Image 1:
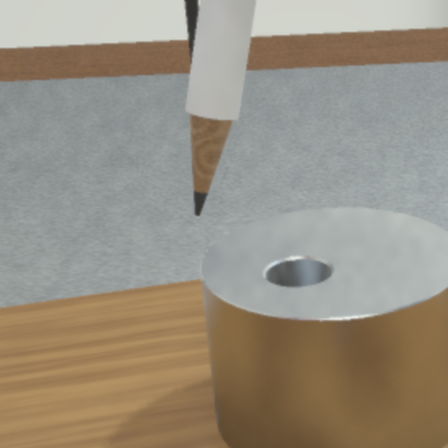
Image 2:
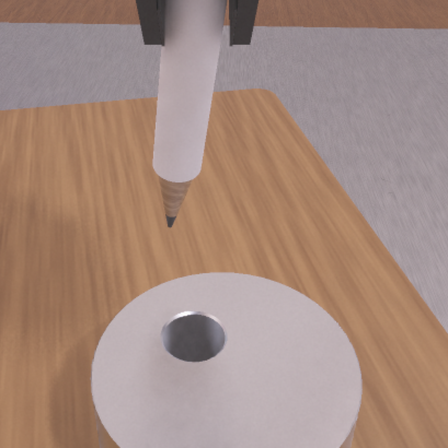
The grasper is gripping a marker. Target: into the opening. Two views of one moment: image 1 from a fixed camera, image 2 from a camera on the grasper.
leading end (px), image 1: [197, 215]
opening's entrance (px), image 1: [298, 271]
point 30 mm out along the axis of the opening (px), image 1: [291, 159]
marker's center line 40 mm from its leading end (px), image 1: [221, 49]
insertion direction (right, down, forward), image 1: [0.05, 0.93, 0.38]
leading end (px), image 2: [169, 226]
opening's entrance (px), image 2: [193, 335]
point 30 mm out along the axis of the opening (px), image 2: [193, 250]
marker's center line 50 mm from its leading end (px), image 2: [186, 87]
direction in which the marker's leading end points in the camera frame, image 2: [-0.11, 0.69, 0.72]
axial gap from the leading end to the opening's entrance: 19.7 mm
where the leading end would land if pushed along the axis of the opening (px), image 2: [171, 277]
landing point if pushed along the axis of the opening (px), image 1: [205, 288]
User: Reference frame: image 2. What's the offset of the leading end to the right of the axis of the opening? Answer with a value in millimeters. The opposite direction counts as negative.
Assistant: -6.1
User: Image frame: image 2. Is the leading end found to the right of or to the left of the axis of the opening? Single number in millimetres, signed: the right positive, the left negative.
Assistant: -6.1
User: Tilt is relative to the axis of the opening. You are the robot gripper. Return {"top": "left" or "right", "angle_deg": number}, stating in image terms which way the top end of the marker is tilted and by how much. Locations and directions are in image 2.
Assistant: {"top": "right", "angle_deg": 6}
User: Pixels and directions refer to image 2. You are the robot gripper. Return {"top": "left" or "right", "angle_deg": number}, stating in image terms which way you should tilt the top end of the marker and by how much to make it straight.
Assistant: {"top": "left", "angle_deg": 6}
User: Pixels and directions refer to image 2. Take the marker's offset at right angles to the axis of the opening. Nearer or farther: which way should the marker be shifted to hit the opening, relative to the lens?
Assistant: Nearer
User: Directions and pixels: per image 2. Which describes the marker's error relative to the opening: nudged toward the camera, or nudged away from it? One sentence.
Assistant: It's nudged away from the camera.
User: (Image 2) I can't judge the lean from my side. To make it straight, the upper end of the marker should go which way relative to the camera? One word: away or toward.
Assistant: away
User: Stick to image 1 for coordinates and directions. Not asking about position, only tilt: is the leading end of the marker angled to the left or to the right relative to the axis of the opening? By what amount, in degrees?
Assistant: left, 13 deg
